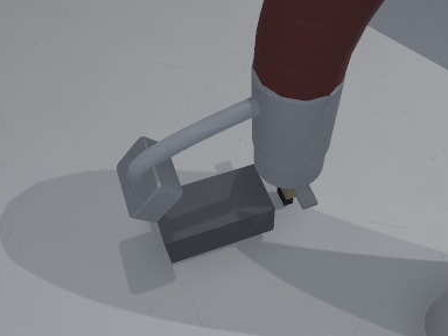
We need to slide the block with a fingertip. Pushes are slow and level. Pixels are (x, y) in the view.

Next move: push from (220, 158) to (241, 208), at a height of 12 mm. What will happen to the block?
It slides, and turns clockwise by about 35° (seen from above).
